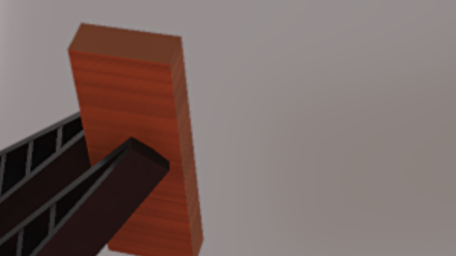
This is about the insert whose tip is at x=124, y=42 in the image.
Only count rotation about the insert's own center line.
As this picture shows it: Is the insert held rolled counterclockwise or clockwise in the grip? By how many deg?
17° clockwise
